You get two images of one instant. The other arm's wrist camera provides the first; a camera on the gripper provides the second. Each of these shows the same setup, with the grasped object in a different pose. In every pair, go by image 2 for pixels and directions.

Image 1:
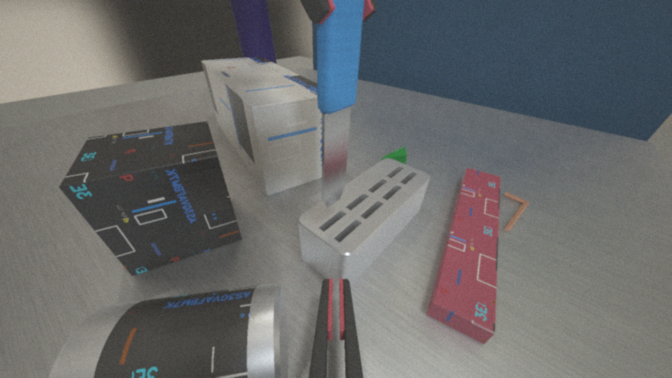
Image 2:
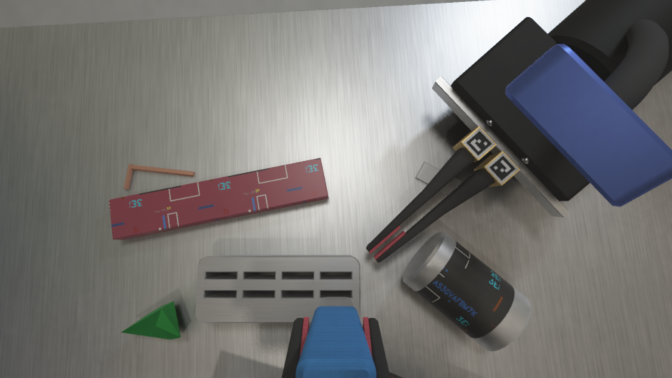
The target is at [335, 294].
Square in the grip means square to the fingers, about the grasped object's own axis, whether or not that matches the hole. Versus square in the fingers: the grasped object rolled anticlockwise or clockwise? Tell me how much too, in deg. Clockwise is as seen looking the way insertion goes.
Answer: 0°
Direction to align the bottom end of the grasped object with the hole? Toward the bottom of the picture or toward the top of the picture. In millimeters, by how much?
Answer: 0.0 mm
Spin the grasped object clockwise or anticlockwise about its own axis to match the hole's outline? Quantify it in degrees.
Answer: 0°
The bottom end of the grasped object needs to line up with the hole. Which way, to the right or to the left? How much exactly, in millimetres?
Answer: 0.0 mm
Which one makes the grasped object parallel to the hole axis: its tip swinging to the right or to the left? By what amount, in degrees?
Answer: 0°
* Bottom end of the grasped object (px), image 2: [335, 297]
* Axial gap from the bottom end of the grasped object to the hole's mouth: 14.3 mm

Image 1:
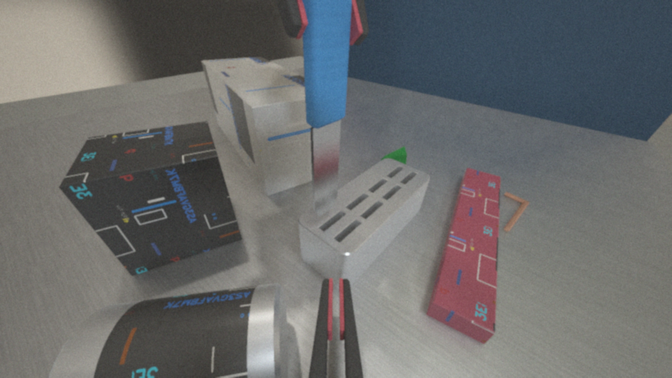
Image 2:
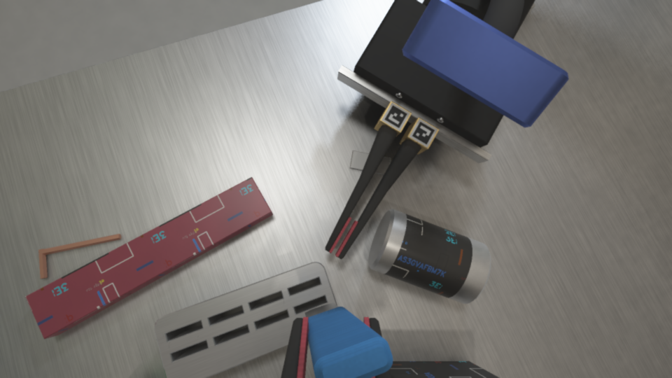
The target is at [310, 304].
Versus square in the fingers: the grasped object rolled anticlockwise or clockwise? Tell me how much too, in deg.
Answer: 18° anticlockwise
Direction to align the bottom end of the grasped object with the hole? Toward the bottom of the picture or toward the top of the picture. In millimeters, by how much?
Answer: 0.9 mm up
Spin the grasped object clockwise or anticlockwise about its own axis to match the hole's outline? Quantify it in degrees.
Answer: 2° anticlockwise
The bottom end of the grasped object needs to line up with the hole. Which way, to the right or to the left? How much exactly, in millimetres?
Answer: 5.0 mm left
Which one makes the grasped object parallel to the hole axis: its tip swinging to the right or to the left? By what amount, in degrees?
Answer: 0°
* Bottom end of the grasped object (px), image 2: [318, 307]
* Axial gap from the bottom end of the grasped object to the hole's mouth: 8.5 mm

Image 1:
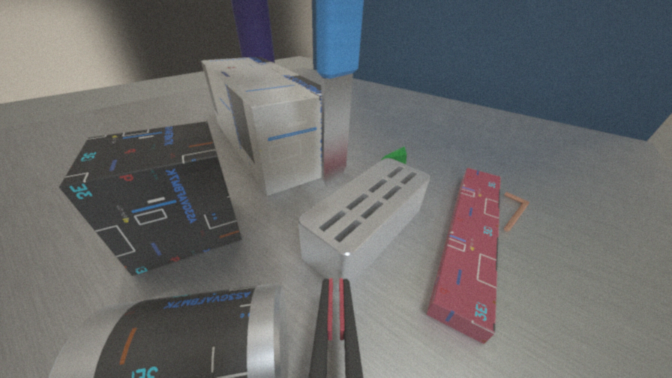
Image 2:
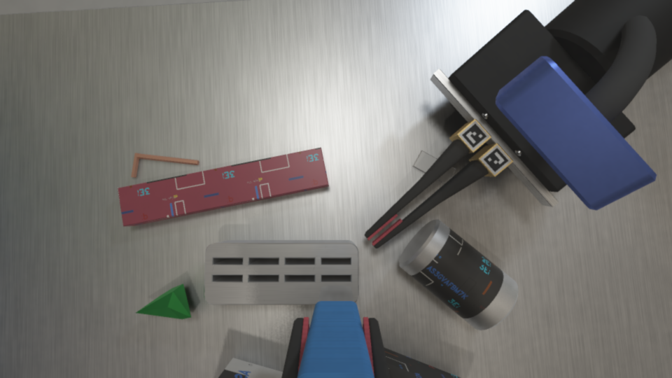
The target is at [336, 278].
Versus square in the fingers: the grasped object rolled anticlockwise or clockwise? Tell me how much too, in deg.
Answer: 0°
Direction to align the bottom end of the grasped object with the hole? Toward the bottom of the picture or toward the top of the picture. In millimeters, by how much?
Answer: 0.1 mm up
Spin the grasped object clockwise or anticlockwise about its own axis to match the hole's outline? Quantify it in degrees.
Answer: 0°
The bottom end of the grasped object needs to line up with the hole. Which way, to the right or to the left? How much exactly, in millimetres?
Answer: 0.1 mm left
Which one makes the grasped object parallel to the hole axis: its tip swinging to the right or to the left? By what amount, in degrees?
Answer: 0°
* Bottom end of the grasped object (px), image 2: [336, 286]
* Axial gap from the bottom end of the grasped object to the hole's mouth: 28.8 mm
